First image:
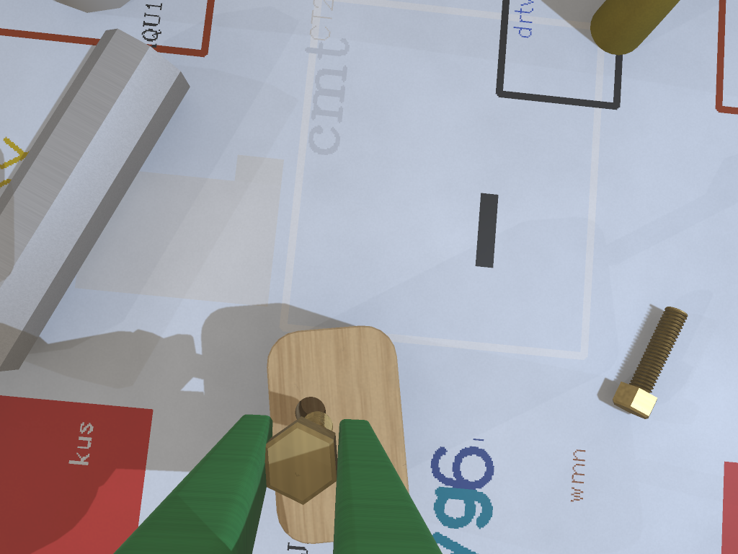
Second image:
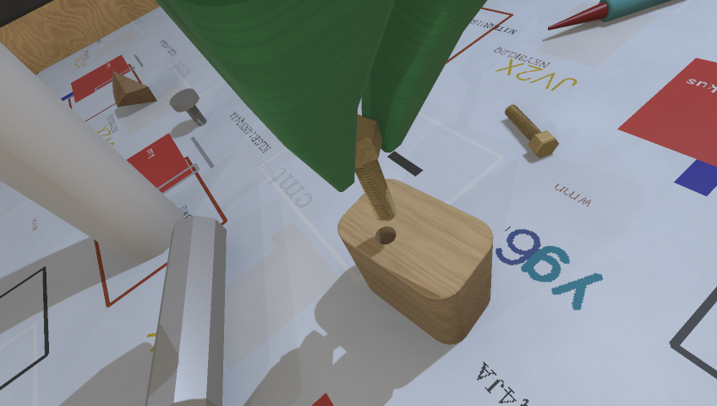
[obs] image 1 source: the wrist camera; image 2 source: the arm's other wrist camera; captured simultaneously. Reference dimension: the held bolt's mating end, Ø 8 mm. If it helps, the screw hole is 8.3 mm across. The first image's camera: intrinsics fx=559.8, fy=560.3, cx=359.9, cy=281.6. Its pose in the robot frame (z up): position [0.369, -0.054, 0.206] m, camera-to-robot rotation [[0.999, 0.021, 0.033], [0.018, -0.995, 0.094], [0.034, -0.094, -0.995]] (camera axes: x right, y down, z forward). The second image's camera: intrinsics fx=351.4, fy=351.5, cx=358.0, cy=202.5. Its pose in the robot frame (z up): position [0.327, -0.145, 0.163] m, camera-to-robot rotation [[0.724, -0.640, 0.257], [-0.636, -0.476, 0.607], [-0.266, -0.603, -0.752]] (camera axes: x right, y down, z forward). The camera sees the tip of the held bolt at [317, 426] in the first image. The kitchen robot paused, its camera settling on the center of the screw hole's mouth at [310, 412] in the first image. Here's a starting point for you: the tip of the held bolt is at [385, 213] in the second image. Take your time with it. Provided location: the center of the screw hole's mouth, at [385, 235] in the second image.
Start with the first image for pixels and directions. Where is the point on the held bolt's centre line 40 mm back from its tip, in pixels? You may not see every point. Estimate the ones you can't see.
[299, 463]

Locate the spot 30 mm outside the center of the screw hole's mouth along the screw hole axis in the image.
[303, 431]

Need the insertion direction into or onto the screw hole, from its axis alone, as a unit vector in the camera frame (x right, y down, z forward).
[-0.03, 0.09, 0.99]

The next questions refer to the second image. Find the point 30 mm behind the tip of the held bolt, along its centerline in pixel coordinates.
[362, 155]

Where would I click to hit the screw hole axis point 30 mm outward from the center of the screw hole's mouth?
[366, 185]

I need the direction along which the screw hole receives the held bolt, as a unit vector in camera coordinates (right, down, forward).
[0.27, 0.60, 0.75]

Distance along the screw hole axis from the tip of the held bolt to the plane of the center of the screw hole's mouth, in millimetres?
13.5 mm

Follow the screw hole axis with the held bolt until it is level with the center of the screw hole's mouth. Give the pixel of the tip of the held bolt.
[393, 233]

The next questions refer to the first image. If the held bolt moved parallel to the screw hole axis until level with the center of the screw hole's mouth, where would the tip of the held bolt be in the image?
[319, 418]

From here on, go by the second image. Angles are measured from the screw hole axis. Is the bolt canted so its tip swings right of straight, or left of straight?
Right

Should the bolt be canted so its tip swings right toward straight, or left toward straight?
Left

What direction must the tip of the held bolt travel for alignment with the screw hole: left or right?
Left

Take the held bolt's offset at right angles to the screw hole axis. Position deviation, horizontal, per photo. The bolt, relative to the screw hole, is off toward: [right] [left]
Right

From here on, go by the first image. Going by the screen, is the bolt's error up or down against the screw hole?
The error is down on the screen.

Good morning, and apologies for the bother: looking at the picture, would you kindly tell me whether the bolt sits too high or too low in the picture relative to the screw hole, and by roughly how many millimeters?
Too low, by 1.8 mm
